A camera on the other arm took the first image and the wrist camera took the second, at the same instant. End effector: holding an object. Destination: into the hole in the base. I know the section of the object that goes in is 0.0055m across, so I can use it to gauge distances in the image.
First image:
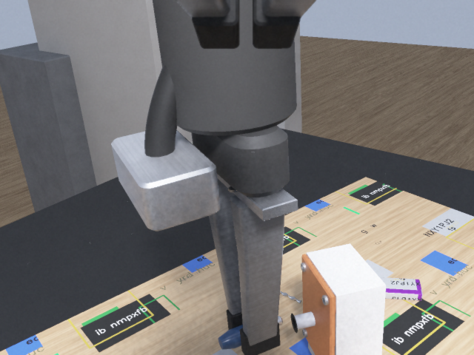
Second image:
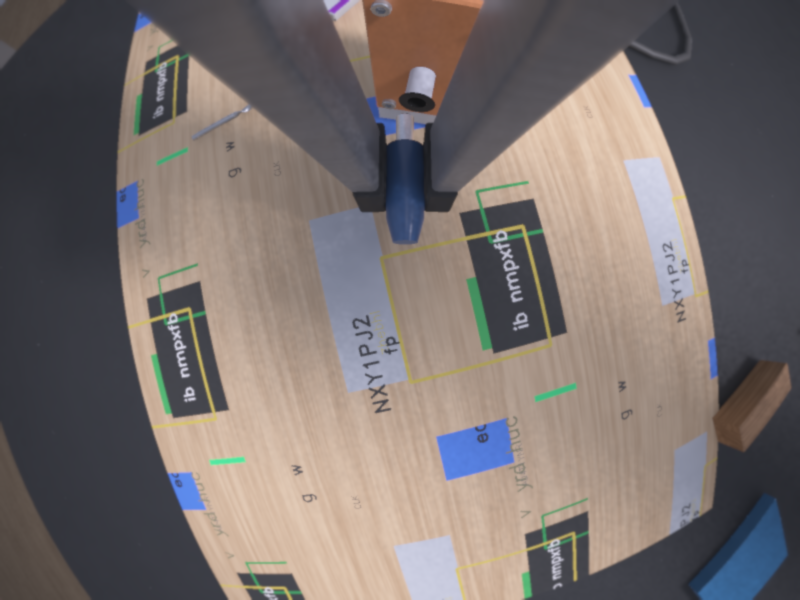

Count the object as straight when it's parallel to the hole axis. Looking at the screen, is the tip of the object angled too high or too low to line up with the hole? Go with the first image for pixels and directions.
Too high
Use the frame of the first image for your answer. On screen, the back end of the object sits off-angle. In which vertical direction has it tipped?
Down
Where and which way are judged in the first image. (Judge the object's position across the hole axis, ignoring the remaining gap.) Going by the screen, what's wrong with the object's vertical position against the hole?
It's high
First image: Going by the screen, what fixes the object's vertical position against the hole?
Bring it lower
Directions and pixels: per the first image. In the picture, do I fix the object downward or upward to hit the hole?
Fix it downward in the picture.
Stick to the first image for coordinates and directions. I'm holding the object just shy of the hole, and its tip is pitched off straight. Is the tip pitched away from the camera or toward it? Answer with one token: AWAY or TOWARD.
AWAY
